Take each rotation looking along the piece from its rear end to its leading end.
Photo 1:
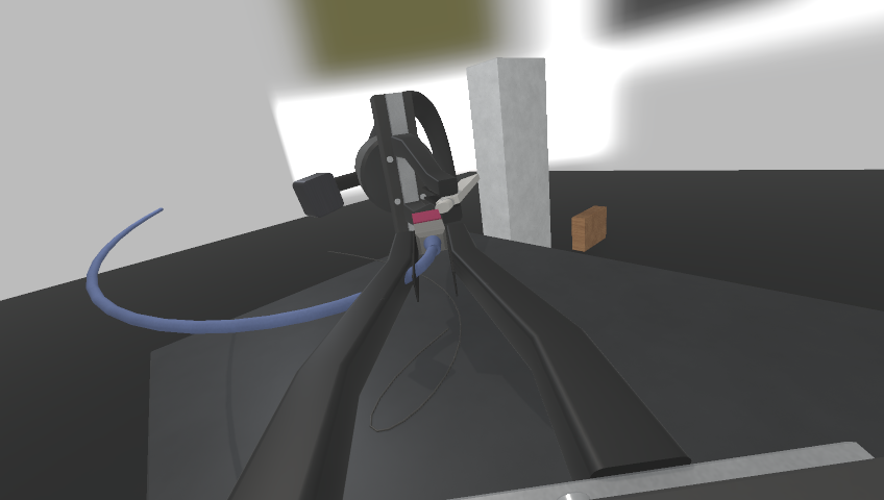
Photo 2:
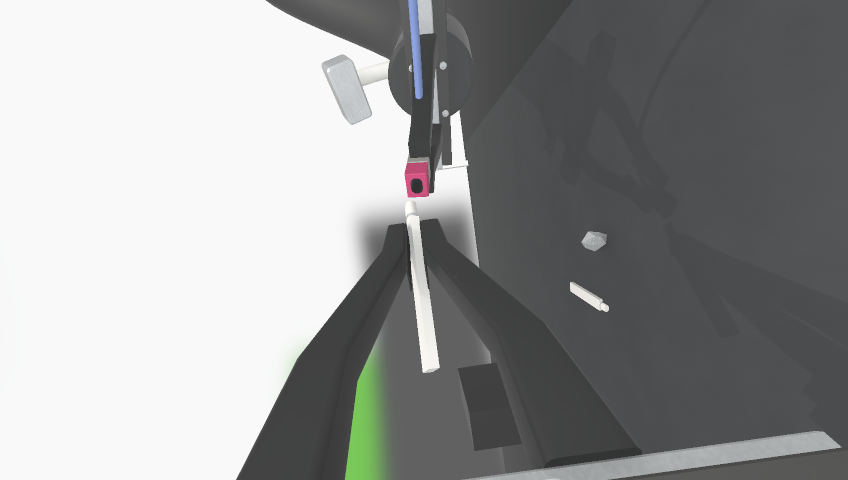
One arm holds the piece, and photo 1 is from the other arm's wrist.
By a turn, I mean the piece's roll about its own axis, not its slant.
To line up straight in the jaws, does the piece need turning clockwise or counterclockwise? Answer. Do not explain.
Counterclockwise
